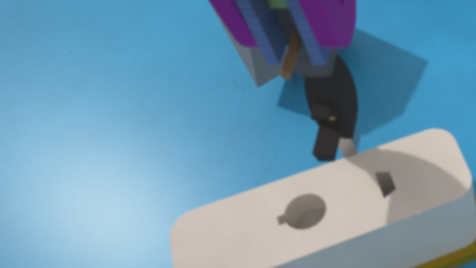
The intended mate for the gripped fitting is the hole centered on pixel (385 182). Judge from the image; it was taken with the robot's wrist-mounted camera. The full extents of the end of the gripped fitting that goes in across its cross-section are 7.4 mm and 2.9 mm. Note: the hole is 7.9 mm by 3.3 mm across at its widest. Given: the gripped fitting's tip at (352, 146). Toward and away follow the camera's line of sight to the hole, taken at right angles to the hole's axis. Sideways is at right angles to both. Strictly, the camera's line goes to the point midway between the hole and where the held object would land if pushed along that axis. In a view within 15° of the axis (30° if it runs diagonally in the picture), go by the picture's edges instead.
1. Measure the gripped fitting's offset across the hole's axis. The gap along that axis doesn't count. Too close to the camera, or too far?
Too far.
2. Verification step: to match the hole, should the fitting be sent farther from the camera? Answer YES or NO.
NO
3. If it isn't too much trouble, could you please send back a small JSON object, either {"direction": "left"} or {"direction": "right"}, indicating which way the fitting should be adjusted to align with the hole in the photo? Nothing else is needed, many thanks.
{"direction": "right"}
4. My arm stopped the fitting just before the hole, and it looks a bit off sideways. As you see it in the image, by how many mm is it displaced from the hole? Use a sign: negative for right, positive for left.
+4.0 mm
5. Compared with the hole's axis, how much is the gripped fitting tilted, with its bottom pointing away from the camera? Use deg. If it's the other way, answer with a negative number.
0
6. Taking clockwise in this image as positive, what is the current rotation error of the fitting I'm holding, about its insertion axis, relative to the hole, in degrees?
+25°
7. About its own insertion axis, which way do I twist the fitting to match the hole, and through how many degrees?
Counterclockwise, through 25 degrees.
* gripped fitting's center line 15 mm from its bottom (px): (337, 106)
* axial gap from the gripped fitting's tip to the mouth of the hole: 0.2 mm
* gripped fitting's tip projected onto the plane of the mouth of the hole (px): (353, 146)
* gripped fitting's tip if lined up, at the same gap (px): (385, 182)
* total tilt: 0 degrees
